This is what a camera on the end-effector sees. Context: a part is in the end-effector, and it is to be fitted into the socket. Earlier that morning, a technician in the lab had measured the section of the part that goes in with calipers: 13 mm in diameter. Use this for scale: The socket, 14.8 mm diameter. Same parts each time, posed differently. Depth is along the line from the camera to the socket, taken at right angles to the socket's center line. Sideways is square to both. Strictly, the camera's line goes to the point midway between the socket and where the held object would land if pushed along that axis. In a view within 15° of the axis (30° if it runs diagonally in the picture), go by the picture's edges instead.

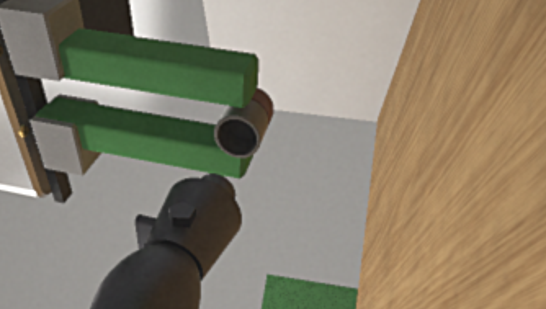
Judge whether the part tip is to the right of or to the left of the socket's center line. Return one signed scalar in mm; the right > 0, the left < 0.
1.8
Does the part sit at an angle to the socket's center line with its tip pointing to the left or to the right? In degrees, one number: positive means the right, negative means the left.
3
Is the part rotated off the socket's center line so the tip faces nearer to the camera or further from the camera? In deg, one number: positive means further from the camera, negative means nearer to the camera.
1
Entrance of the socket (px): (236, 137)
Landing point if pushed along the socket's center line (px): (240, 141)
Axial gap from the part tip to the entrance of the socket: 28.9 mm

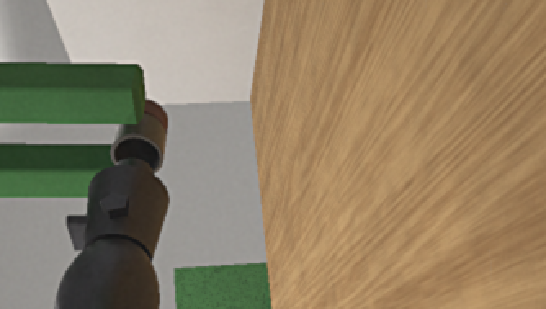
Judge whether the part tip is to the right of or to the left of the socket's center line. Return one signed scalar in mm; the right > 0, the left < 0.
0.0
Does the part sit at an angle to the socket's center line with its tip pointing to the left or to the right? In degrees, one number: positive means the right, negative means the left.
0
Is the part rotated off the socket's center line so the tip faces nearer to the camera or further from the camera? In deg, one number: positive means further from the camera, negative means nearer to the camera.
0
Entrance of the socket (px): (137, 157)
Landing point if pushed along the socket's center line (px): (137, 157)
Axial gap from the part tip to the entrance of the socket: 9.0 mm

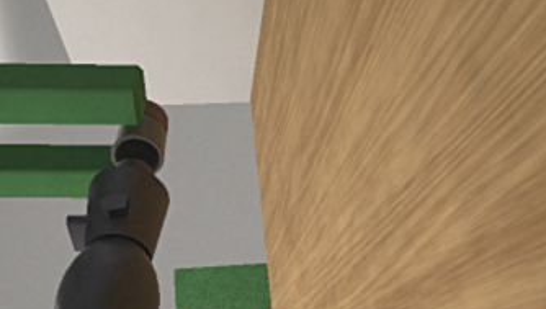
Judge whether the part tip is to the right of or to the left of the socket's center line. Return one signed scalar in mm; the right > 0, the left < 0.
-0.1
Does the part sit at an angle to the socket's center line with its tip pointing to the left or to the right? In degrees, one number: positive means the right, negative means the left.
0
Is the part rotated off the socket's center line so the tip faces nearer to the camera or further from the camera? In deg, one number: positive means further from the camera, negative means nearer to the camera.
0
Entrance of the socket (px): (137, 157)
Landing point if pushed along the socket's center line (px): (137, 156)
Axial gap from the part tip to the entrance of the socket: 9.4 mm

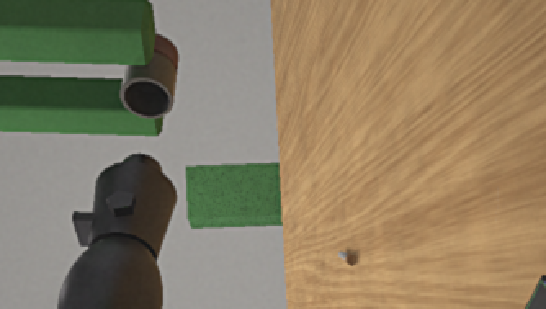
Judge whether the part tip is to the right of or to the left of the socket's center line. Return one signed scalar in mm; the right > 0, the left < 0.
1.8
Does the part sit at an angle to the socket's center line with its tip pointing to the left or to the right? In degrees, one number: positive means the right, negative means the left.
3
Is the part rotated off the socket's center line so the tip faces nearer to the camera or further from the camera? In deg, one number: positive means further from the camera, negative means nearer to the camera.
10
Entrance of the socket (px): (146, 99)
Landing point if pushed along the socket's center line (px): (150, 115)
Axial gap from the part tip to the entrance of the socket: 23.5 mm

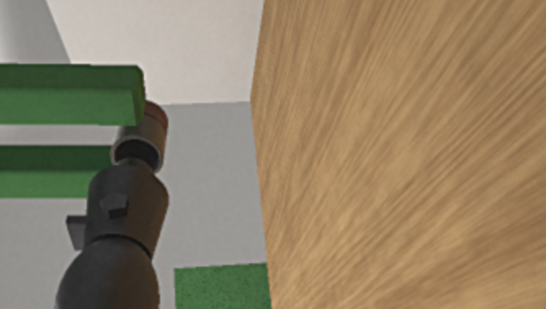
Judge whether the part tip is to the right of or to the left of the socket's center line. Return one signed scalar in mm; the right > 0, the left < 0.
-0.1
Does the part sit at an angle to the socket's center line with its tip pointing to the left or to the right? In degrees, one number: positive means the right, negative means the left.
0
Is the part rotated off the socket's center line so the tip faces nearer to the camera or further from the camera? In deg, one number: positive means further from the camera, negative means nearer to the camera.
0
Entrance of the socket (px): (137, 158)
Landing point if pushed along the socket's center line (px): (136, 158)
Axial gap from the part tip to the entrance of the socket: 8.4 mm

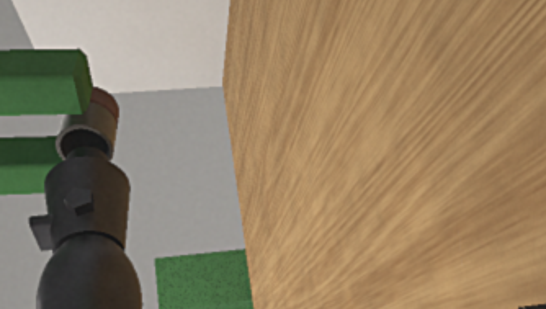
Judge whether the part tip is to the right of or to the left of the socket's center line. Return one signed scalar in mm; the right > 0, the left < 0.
1.5
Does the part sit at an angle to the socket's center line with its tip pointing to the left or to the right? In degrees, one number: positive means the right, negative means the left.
-8
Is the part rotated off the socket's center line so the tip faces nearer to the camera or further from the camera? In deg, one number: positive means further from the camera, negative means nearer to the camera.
-1
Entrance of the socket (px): (85, 149)
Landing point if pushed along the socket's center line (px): (89, 153)
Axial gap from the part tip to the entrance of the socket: 4.6 mm

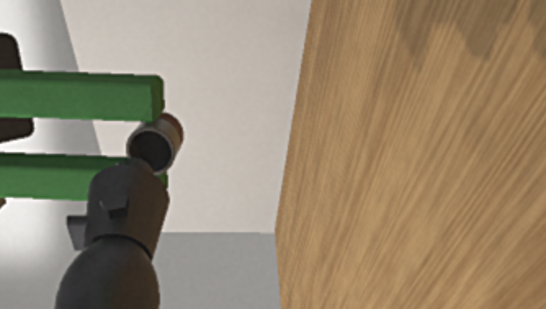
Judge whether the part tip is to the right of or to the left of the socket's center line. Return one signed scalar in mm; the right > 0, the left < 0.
-1.9
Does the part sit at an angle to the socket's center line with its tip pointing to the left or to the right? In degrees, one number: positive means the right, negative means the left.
-4
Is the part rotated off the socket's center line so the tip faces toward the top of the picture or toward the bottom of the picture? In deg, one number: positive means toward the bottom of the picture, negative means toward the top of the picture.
-17
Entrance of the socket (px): (150, 151)
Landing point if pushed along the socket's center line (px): (145, 156)
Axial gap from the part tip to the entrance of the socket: 17.4 mm

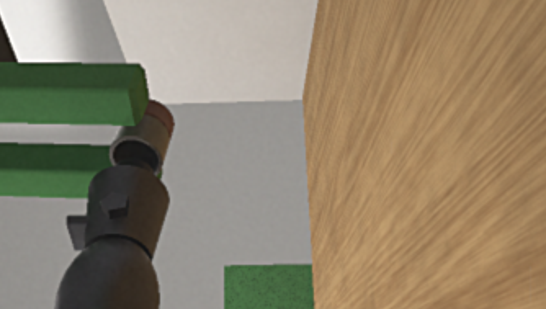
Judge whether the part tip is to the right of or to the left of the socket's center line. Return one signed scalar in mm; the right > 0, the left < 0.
1.0
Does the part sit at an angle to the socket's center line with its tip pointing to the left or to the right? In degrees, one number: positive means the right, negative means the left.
-5
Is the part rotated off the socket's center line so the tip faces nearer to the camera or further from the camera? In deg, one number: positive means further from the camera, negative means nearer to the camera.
3
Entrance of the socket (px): (135, 159)
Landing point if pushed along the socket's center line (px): (137, 164)
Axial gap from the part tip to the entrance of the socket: 4.7 mm
